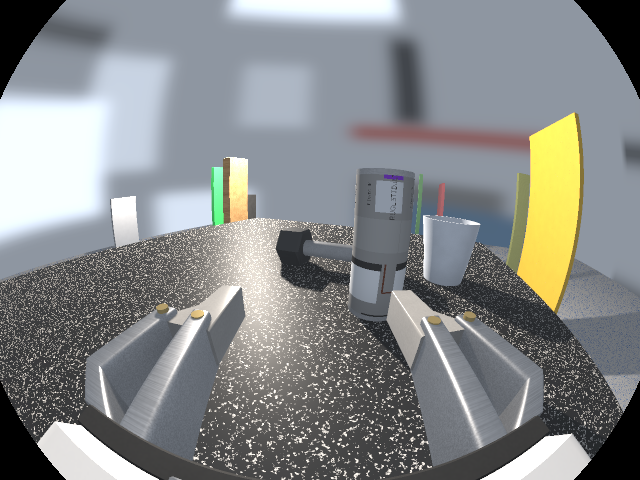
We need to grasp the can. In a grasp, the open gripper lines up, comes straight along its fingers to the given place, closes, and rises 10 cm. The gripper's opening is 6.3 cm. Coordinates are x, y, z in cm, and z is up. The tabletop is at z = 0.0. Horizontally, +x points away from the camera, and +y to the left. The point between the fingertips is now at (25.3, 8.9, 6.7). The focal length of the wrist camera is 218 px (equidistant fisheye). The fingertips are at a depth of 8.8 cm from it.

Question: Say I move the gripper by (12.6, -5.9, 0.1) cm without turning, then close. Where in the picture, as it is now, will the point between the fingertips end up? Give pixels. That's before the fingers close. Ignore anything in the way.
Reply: (377, 240)

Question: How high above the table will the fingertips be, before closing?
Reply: 6.8 cm

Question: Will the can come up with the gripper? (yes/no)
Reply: yes

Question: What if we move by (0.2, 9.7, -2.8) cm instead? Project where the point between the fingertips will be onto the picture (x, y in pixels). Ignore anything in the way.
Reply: (153, 327)

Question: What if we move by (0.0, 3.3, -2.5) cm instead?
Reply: (246, 344)
